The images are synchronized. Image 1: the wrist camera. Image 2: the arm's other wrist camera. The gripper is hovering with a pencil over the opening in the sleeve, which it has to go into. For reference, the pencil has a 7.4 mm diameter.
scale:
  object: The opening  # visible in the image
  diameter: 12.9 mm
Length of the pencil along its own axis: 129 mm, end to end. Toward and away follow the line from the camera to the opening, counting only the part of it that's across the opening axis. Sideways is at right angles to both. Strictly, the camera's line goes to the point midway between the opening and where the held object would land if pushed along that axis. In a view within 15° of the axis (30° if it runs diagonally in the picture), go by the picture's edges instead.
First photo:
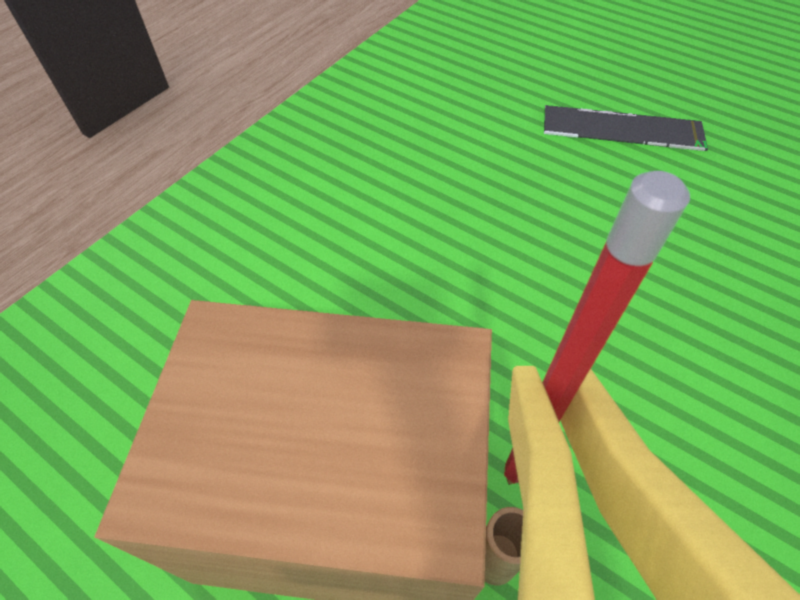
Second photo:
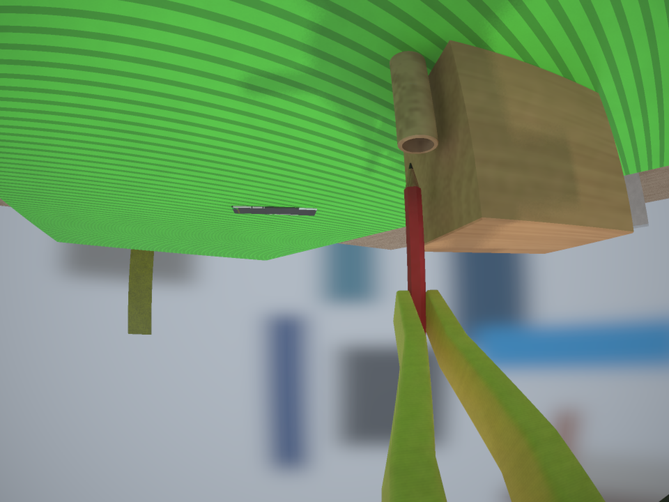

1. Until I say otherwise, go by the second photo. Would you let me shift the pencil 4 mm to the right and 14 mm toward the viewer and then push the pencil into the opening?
Yes. It's already straight, so go ahead.
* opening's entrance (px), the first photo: (513, 534)
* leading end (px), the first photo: (508, 483)
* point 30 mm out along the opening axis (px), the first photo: (532, 508)
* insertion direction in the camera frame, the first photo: [0.00, 0.57, 0.82]
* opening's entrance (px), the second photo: (418, 145)
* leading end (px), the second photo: (410, 163)
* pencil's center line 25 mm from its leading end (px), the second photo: (414, 218)
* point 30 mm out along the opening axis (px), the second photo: (424, 218)
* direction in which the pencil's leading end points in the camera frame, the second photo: [0.00, -0.99, 0.15]
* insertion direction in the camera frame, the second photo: [0.00, -0.99, 0.15]
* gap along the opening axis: 1 mm
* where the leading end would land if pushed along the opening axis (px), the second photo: (410, 160)
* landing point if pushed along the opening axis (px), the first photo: (508, 484)

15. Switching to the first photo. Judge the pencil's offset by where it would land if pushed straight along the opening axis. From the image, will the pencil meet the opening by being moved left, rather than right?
No

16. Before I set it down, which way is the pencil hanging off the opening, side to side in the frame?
Left
